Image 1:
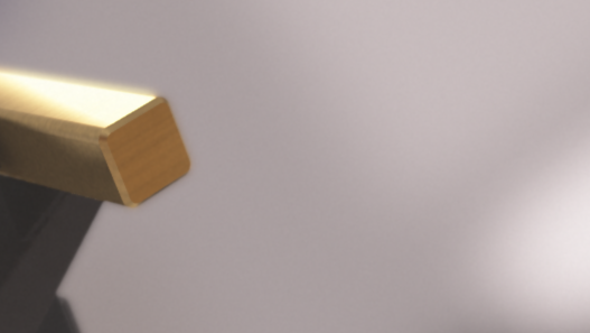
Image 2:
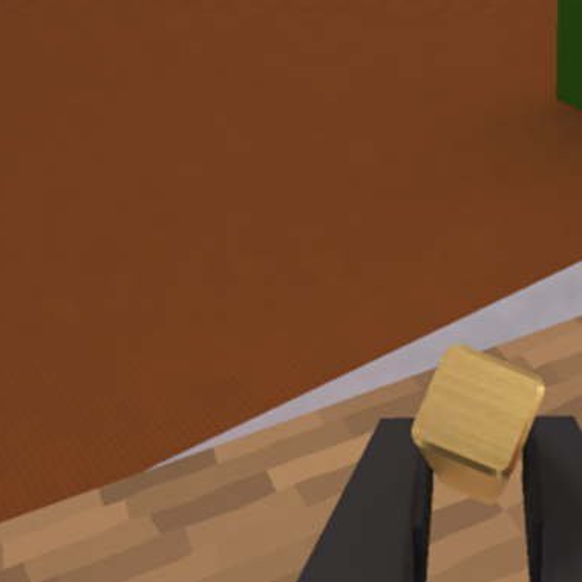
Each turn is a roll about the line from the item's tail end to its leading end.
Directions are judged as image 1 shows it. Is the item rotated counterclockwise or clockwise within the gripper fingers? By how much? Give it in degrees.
counterclockwise, 22 deg
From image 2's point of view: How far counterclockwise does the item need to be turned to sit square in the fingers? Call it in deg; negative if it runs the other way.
+22
